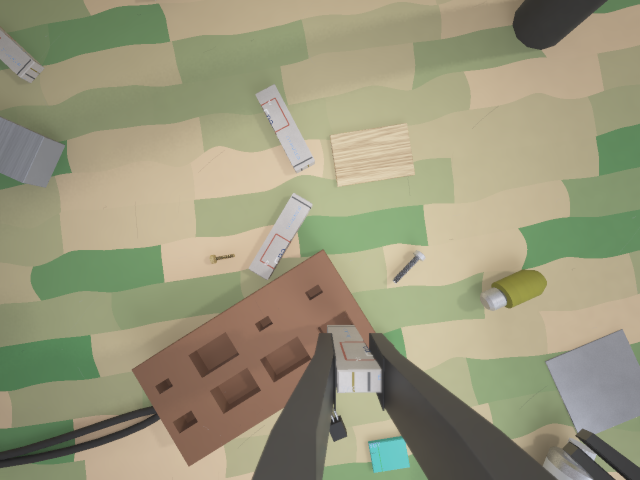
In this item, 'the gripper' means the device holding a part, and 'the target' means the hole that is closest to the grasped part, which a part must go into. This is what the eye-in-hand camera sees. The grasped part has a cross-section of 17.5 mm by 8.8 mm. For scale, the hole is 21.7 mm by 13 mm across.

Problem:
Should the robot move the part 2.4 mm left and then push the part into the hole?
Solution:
No. Swing the part's tail end 3.0° left, pivoting on its tip. Turn it 32.2° counterclockwise, as seen from its tail end. Then make that move, and push it straight in.
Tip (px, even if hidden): (340, 331)
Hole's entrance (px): (336, 328)
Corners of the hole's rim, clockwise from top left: (317, 328), (344, 311), (354, 327), (327, 344)
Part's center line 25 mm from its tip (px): (345, 344)
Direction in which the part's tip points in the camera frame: [-0.02, 0.05, 1.00]
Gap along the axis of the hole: 10.8 mm
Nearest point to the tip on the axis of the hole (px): (336, 333)
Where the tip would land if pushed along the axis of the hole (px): (339, 326)
